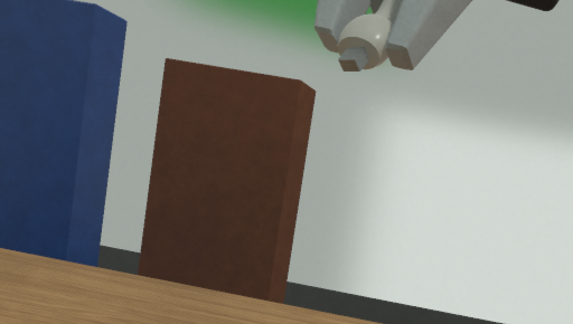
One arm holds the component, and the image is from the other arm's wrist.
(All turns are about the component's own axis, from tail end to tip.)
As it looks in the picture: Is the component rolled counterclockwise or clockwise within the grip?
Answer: Counterclockwise
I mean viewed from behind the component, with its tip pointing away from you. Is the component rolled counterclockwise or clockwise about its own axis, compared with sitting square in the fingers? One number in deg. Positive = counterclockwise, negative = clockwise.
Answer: -15.6
